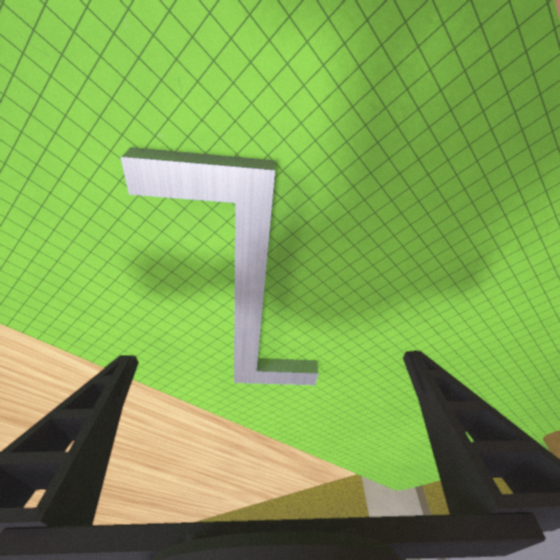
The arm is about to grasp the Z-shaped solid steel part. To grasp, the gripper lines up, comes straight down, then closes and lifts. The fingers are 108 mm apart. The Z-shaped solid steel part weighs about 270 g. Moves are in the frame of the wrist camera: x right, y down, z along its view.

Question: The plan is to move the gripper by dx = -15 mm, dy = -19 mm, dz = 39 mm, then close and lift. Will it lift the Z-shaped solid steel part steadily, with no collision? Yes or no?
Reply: Yes
